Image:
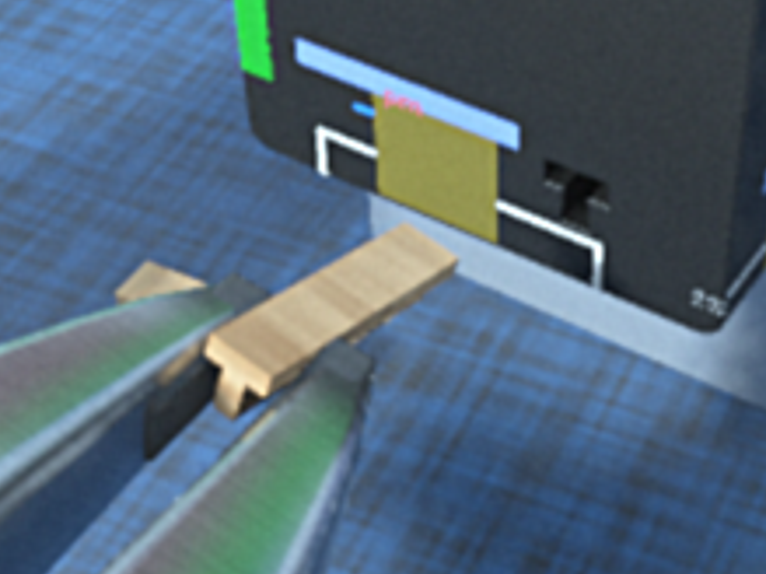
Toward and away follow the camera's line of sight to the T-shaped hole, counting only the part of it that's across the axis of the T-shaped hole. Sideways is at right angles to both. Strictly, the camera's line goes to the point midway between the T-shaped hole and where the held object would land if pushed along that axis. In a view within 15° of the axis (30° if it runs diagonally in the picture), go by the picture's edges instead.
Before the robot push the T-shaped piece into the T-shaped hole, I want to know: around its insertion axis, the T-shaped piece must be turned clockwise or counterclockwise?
Counterclockwise
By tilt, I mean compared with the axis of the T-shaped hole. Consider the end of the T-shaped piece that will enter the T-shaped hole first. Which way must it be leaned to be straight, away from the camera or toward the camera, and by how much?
Toward the camera, 14°
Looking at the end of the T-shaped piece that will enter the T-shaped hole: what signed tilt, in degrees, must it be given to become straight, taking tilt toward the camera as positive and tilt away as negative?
14°
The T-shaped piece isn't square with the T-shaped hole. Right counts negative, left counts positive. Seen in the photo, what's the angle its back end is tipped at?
9°
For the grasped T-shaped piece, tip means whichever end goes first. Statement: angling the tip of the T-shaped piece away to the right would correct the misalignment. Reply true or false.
false
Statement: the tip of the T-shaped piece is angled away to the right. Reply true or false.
true
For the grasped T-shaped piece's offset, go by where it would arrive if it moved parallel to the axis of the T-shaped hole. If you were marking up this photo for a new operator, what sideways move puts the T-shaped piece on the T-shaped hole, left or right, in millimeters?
Right, 8.0 mm
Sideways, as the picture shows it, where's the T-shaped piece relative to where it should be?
Too far left
